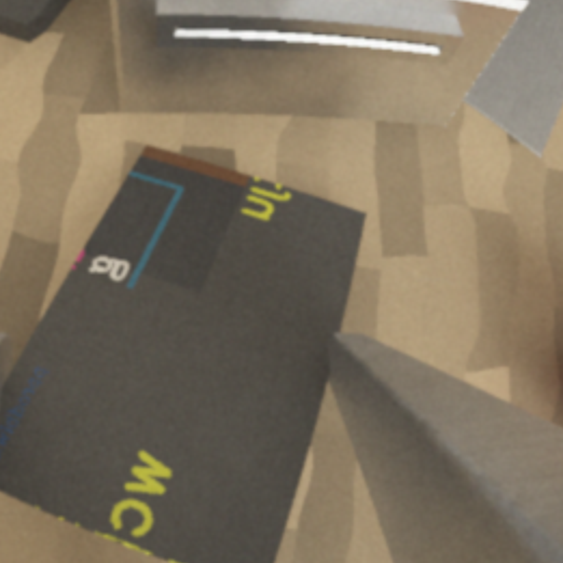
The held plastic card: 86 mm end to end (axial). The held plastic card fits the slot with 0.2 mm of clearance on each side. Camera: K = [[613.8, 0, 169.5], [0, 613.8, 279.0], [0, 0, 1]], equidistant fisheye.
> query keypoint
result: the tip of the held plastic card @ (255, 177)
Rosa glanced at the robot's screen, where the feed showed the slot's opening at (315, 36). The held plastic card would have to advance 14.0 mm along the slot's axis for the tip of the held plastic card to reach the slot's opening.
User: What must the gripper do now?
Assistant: Tilt the held plastic card's tail end 16° right and 21° away from the camera, pivoting on its tip. Shift the held plastic card 16 mm right and 31 mm towards the camera. Then guide it straight in.
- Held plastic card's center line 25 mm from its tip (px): (223, 255)
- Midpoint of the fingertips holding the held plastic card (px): (170, 355)
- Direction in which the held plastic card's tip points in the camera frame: [0.35, -0.75, 0.57]
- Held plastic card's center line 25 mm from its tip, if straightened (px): (261, 279)
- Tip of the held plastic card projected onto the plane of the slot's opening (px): (251, 127)
